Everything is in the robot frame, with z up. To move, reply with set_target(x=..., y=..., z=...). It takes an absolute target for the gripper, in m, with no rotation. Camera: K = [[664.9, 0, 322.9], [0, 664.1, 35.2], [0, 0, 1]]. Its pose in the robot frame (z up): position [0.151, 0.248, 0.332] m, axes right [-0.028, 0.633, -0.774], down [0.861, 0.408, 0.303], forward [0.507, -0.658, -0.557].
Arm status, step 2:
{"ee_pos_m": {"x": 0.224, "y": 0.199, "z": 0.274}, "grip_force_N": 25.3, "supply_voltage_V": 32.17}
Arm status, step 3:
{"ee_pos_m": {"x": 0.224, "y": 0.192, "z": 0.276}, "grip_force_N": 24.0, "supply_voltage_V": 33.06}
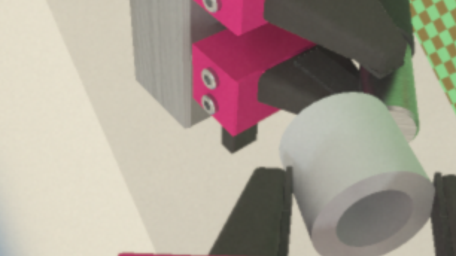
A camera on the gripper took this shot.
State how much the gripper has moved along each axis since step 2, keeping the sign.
{"x": 0.000, "y": -0.007, "z": 0.002}
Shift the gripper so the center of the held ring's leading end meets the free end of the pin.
set_target(x=0.232, y=0.190, z=0.260)
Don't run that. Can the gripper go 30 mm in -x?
set_target(x=0.194, y=0.192, z=0.276)
